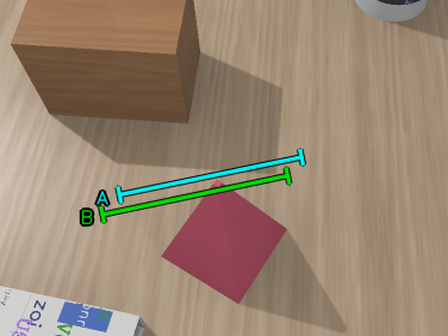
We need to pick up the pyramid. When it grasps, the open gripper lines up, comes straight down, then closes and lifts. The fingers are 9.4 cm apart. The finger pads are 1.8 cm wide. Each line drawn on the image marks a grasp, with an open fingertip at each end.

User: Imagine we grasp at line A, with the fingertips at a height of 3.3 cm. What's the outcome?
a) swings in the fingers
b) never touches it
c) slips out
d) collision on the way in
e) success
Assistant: c
